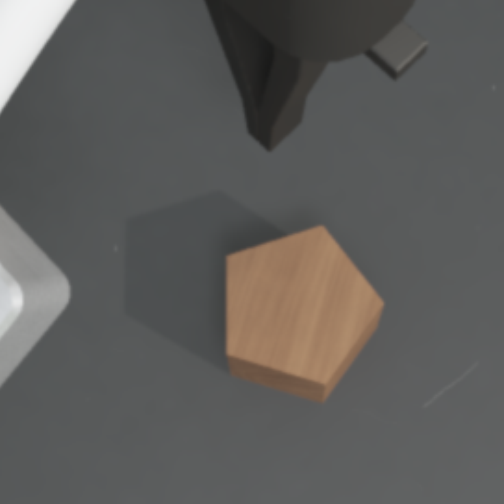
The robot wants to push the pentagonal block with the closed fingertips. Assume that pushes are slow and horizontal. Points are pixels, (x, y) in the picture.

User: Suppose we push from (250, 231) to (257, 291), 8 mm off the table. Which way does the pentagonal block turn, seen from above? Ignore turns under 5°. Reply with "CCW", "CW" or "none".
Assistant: CCW

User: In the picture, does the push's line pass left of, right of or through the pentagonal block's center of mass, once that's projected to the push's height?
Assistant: Left of it

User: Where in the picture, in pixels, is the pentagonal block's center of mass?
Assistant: (296, 316)

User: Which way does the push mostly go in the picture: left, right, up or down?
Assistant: down
